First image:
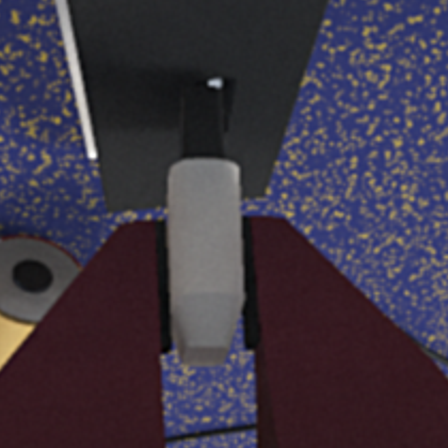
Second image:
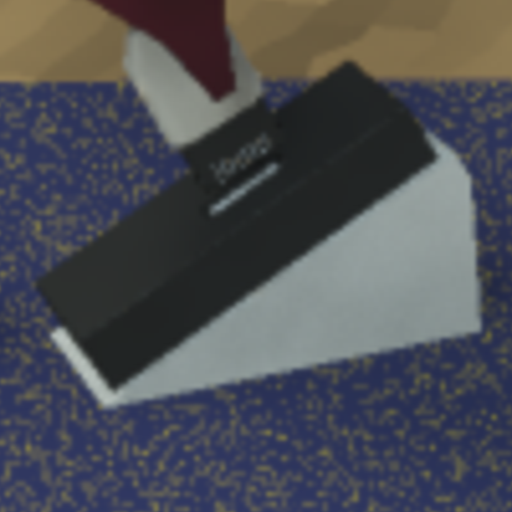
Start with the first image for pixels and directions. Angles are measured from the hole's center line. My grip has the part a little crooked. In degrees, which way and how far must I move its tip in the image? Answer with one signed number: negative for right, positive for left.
5°

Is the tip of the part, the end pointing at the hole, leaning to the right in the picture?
Yes

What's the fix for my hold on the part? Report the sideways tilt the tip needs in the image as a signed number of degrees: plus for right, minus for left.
-5°

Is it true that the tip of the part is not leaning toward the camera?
Yes

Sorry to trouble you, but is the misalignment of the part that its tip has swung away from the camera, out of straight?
Yes

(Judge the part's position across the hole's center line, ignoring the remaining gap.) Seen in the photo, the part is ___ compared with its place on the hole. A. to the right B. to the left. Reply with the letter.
B

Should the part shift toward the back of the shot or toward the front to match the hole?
Toward the back
